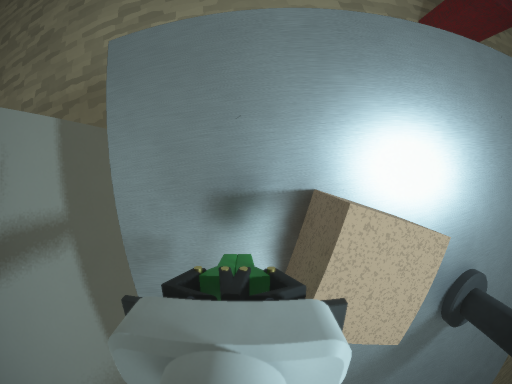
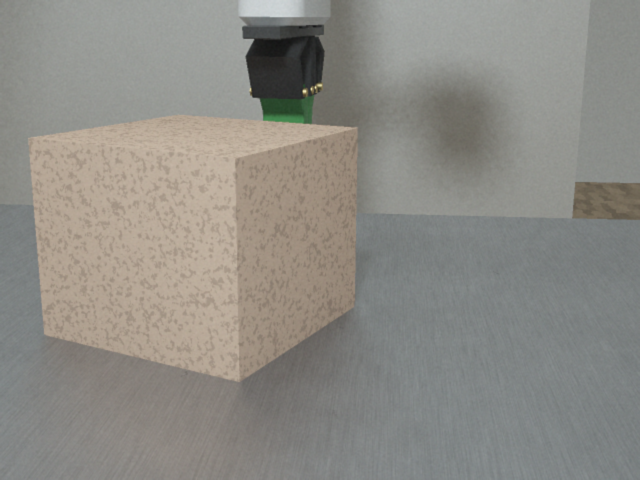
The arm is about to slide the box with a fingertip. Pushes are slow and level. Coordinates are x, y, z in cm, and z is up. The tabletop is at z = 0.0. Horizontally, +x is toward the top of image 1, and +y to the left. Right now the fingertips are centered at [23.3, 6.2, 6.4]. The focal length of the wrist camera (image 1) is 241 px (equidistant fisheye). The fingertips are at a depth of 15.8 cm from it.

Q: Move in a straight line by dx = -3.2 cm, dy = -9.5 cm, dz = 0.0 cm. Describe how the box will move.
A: It slides, and turns counterclockwise by about 30° (seen from above).
